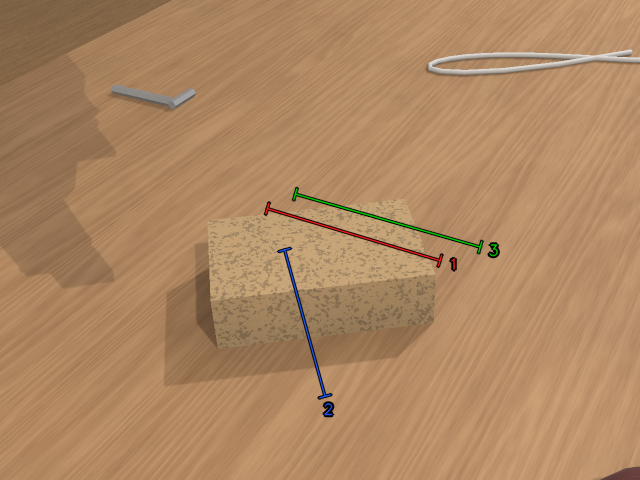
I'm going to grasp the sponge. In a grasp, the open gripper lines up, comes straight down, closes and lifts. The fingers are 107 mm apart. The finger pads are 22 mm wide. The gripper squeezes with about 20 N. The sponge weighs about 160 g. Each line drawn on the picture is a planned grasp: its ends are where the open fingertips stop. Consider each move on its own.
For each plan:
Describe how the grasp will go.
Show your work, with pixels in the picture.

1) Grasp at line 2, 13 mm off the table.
Open fingertips: (284, 249) and (325, 396)
Way in: a finger hits the sponge at (261, 228).
Answer: A finger hits the sponge on the way in.

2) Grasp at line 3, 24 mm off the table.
Open fingertips: (295, 194) and (480, 247)
Way in: clear.
The fingers overlap it by 5 mm from their tips.
They meet a corner or a slope.
That's too steep for friction to hold.
Answer: It slips out as the fingers close.
